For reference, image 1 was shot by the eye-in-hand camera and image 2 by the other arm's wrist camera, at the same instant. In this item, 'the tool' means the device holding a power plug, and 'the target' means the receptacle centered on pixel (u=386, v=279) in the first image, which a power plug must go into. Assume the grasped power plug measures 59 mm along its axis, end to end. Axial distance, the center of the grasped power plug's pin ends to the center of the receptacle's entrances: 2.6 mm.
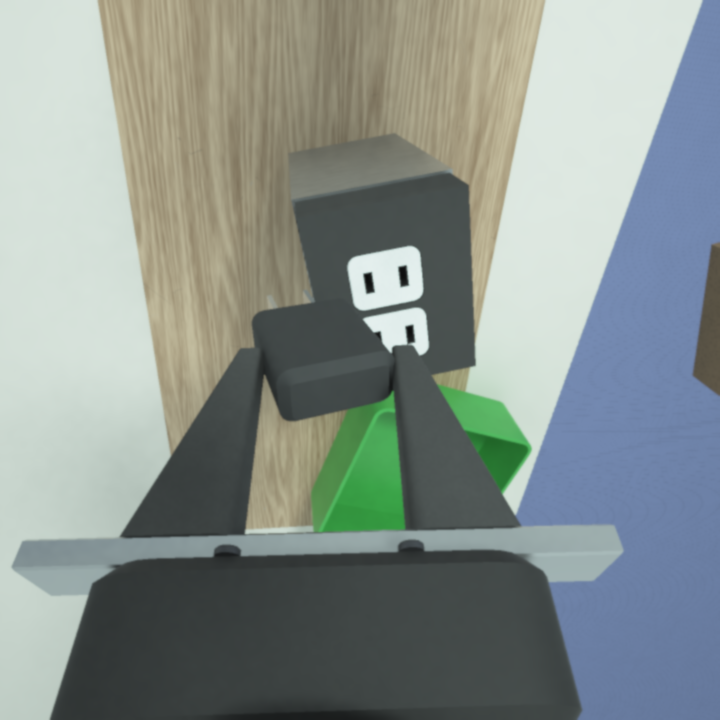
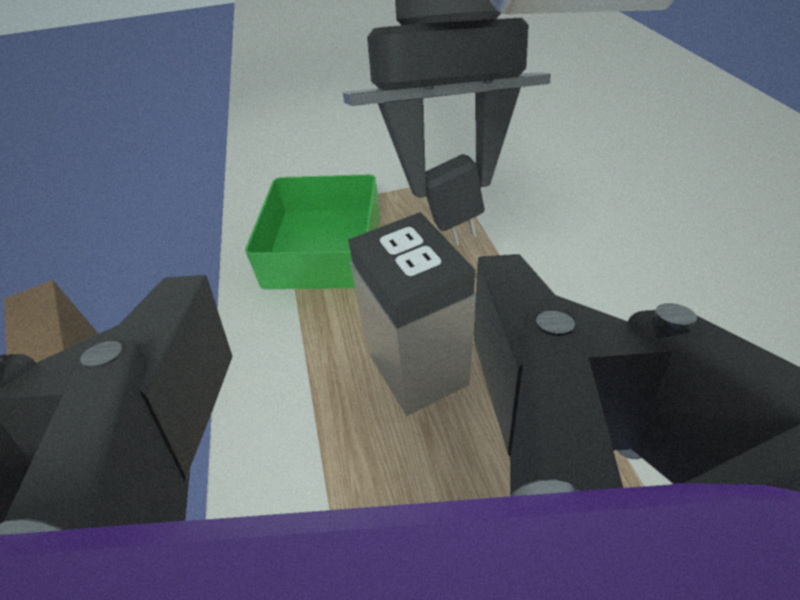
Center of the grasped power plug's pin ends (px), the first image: [287, 300]
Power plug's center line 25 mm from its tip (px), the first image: [306, 332]
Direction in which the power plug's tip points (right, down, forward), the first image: [-0.35, -0.49, 0.80]
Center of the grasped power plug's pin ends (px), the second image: [465, 238]
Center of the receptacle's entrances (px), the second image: [418, 260]
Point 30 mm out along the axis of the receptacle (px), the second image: [416, 224]
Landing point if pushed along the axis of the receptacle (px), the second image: [464, 241]
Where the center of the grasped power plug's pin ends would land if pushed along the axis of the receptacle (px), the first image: [287, 297]
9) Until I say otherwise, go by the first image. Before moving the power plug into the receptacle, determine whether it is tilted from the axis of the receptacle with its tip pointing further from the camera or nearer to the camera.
Nearer
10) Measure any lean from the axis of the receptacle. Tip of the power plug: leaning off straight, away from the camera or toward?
Toward
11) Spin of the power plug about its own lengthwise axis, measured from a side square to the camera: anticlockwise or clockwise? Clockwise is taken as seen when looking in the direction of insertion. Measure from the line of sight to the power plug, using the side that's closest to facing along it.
Clockwise
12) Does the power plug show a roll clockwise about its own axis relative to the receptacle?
Yes
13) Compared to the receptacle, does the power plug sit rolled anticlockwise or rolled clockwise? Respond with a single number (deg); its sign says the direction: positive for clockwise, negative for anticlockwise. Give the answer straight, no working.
8
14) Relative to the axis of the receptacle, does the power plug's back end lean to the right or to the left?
Right
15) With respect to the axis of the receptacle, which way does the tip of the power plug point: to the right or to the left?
Left
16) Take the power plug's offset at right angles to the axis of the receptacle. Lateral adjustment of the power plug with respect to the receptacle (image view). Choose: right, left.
Right
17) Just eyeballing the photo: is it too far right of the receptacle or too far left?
It's too far left.
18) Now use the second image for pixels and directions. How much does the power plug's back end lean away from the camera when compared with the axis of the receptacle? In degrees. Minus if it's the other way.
-4
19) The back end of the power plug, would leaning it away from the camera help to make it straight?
Yes
